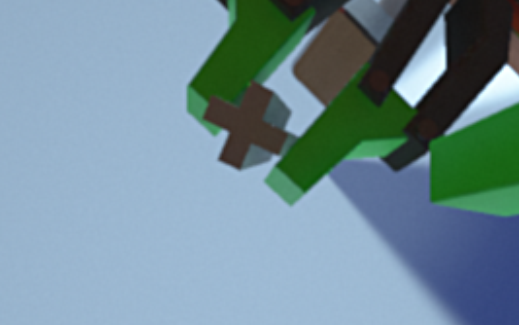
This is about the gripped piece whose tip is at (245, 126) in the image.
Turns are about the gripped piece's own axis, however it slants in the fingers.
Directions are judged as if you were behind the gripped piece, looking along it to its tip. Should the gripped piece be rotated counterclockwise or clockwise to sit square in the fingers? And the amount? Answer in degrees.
counterclockwise, 17°

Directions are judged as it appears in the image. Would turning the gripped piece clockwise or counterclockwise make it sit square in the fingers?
clockwise

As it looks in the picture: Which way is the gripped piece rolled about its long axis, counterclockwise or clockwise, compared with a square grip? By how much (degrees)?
counterclockwise, 17°
